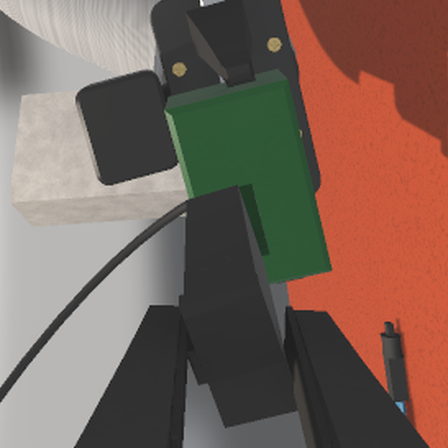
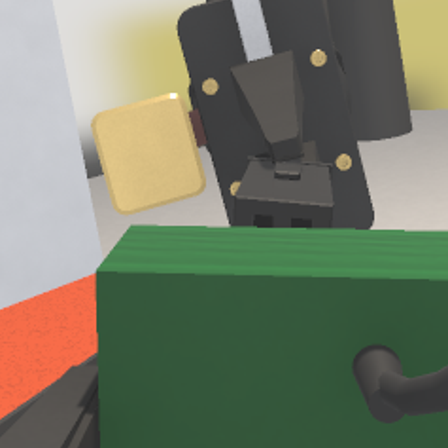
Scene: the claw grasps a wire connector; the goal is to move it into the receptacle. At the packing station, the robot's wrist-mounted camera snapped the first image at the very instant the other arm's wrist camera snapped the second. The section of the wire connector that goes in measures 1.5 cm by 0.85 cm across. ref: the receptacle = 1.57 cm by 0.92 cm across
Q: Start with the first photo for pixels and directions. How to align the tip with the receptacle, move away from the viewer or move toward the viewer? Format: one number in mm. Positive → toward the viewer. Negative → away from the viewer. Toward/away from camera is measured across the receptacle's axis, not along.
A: -8.3
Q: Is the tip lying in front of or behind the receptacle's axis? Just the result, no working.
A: in front
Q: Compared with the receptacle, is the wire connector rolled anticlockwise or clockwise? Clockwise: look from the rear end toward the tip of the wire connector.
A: anticlockwise
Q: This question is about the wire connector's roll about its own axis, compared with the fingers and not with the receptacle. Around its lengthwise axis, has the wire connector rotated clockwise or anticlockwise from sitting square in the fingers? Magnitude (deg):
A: anticlockwise, 18°
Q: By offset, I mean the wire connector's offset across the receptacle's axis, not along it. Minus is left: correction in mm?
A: 2.5 mm
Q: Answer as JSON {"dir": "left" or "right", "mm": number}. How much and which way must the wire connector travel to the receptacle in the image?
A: {"dir": "right", "mm": 2.5}
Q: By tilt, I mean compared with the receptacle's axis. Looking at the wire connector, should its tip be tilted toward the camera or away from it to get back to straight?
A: away
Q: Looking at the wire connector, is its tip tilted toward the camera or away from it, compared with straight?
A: toward
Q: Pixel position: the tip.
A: (226, 232)
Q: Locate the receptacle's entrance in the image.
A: (238, 224)
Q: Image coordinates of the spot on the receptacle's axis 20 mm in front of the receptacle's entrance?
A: (247, 273)
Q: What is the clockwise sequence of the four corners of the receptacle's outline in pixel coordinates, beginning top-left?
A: (207, 193), (252, 183), (270, 254), (226, 264)
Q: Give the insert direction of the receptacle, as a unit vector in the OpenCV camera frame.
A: [0.06, -0.19, 0.98]
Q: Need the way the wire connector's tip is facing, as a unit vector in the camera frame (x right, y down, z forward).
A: [0.05, -0.24, 0.97]
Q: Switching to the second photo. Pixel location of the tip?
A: (281, 227)
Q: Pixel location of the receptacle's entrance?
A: (355, 297)
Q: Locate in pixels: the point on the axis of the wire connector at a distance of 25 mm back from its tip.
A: (287, 187)
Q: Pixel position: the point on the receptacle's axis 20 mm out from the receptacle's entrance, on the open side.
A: (339, 242)
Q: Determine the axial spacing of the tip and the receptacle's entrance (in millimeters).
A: 21.5 mm
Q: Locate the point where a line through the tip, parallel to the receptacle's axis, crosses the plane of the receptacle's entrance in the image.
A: (282, 281)
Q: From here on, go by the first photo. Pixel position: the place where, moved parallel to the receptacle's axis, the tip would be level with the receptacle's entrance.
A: (220, 187)
